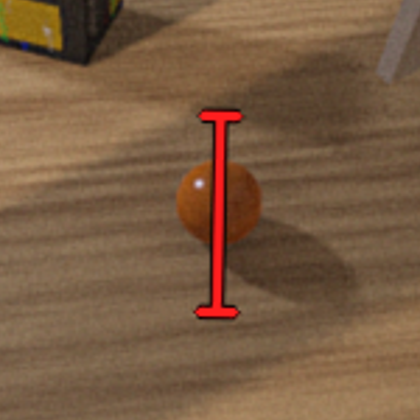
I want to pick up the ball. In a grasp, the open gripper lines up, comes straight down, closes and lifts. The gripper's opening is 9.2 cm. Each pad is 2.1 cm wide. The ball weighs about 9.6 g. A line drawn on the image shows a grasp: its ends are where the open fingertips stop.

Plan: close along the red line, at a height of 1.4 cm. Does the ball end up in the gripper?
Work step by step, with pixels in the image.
Open fingertips: (216, 312) and (220, 115)
Way in: clear.
The fingers overlap it by 1.7 cm from their tips.
Width at the pads: 3.0 cm
Once gripped, the pads press on it head-on.
Weight: about 9.6 g
Center of mass: (218, 202), 0.1 cm horizontally from the middle of where it's gripped
The pads can hold that.
Answer: Yes.
